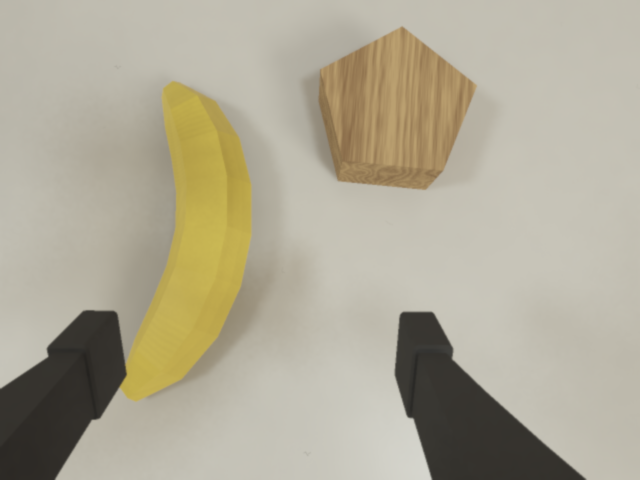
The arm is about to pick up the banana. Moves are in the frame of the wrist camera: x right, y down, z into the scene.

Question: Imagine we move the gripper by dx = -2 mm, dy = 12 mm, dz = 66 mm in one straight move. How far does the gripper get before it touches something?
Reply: About 56 mm

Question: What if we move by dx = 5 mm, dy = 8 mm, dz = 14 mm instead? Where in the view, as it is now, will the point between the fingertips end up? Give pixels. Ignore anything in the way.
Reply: (288, 362)

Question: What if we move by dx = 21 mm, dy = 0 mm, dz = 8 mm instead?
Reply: (352, 336)
